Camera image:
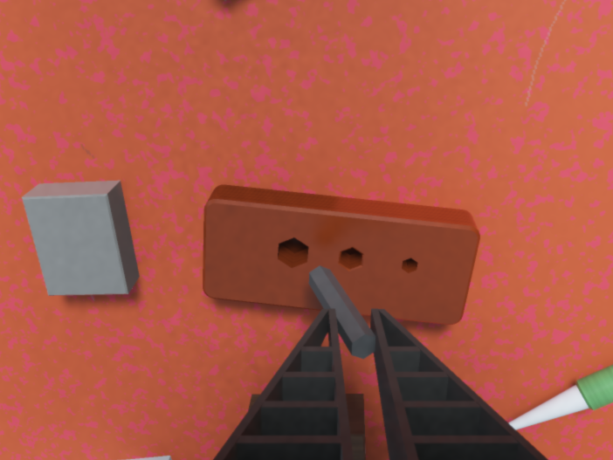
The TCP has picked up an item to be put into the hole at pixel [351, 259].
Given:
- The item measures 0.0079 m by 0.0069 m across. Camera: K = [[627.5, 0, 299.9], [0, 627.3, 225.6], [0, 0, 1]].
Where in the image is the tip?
(319, 276)

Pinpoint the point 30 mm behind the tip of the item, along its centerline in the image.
(353, 330)

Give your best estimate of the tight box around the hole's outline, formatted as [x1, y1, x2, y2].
[339, 248, 362, 269]

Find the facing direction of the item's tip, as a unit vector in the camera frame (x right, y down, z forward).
[-0.28, -0.41, 0.86]

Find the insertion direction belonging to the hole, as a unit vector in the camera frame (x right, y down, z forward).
[0.08, -0.41, 0.91]

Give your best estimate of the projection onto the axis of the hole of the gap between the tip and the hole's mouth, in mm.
14 mm

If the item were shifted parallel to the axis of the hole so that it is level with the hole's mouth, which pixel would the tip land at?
(321, 256)

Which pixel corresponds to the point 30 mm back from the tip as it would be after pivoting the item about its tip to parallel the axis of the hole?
(313, 330)

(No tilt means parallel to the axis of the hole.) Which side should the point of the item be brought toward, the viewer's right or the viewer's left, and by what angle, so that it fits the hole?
The viewer's right, 21°

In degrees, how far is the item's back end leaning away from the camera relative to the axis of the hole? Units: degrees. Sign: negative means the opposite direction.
1

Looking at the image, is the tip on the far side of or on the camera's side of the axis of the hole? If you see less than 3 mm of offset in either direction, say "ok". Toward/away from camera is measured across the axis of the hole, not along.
ok

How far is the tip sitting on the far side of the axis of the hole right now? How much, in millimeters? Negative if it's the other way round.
-1

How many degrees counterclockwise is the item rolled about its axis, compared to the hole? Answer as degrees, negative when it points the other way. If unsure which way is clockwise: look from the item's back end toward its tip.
5

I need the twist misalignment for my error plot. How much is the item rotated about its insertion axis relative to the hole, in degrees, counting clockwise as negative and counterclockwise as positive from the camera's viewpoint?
5°
